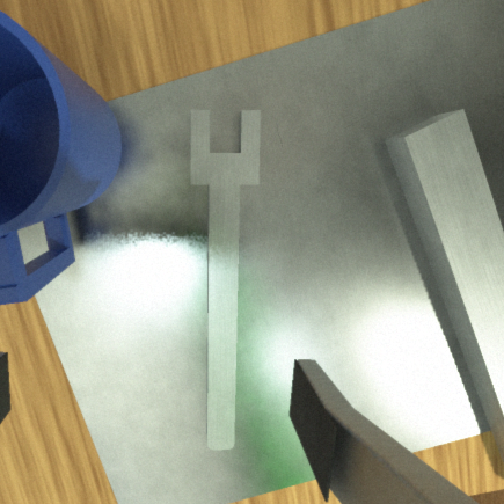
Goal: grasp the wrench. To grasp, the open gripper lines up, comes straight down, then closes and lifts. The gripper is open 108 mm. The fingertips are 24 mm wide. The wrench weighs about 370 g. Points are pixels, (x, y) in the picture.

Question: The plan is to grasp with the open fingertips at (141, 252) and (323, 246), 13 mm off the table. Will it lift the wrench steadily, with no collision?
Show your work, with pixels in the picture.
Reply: Way in: clear.
Between the pads: nothing. They close 2 mm short of it.
Answer: No
